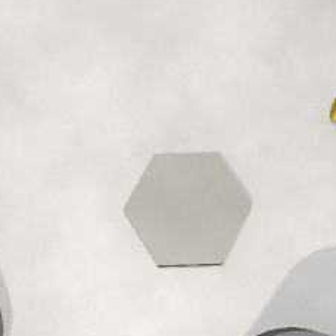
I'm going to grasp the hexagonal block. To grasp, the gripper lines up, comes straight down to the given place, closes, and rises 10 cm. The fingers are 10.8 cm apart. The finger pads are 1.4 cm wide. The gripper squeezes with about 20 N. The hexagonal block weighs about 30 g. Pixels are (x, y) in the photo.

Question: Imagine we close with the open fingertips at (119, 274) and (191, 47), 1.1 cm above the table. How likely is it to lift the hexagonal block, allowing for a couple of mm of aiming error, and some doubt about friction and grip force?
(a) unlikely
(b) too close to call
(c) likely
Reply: b
